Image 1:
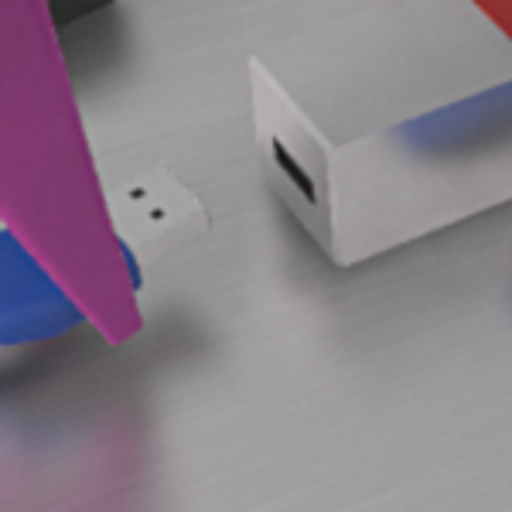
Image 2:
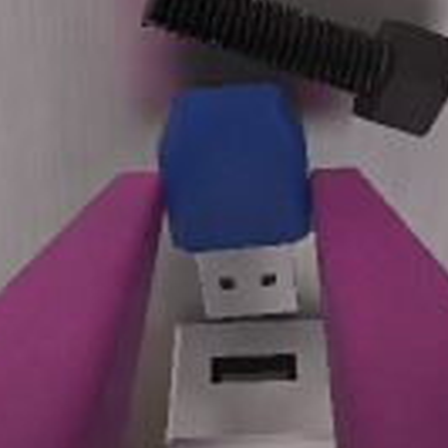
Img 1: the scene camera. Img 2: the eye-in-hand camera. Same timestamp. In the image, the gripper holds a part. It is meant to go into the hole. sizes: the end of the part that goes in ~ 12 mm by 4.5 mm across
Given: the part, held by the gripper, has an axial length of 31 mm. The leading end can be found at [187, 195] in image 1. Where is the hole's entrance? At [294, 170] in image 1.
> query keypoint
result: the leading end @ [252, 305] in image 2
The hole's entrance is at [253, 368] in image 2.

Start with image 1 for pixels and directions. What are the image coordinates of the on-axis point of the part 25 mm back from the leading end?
[21, 286]
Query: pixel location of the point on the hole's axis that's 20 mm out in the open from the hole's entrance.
[160, 222]
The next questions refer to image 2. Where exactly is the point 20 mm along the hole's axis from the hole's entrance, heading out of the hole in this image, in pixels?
[250, 266]
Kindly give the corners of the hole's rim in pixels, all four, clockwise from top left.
[211, 356], [296, 353], [297, 380], [210, 383]
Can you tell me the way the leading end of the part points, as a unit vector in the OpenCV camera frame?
[0.07, 0.88, 0.46]
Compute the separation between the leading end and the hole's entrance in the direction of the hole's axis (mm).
15.7 mm
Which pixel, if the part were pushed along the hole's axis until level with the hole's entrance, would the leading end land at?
[255, 384]
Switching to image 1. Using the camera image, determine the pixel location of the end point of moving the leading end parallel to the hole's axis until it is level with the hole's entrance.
[292, 154]
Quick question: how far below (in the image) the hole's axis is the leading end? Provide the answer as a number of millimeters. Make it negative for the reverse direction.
-2.2
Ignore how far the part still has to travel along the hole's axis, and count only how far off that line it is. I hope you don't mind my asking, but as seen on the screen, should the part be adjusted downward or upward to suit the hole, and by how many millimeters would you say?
Downward, 2.2 mm
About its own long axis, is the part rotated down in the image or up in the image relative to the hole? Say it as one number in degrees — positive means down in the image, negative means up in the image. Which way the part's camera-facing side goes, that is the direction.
0
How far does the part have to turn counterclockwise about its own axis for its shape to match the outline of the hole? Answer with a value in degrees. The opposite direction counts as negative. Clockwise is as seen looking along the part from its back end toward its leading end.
0
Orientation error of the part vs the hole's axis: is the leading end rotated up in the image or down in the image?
up
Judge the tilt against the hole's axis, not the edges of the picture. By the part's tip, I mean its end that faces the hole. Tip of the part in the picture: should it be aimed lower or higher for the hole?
lower
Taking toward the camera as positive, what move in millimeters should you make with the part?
-1.8 mm
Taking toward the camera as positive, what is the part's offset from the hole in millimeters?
1.8 mm
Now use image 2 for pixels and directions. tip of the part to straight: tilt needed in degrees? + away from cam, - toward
+7°
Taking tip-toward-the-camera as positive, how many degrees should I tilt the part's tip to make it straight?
-7 degrees
